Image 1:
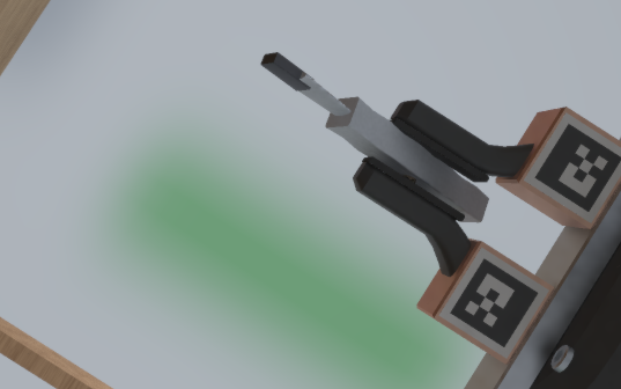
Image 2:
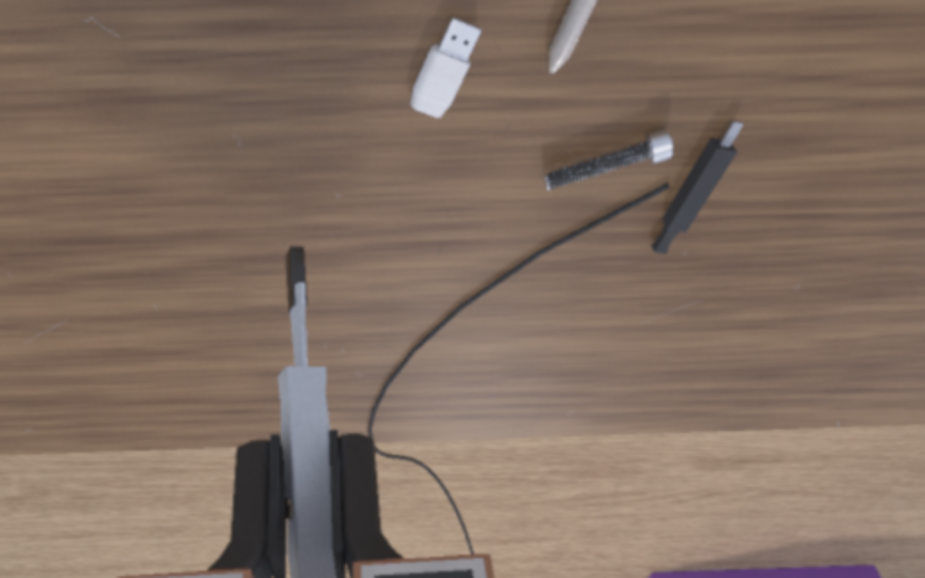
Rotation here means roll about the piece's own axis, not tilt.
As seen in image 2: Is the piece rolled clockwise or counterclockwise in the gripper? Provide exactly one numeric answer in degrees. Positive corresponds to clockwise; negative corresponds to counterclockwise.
19
